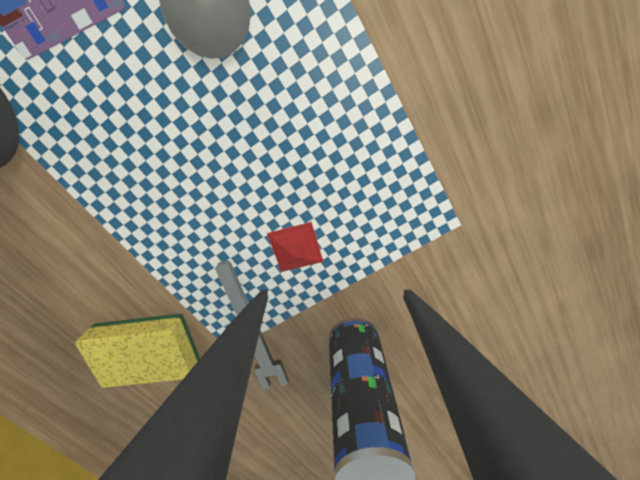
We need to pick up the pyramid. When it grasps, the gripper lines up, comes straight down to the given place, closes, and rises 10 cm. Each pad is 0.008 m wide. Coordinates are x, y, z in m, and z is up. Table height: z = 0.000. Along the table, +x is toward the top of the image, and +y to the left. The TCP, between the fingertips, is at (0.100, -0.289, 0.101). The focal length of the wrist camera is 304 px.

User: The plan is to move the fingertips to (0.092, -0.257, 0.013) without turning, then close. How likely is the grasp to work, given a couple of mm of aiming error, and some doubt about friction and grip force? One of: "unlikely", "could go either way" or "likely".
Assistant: unlikely
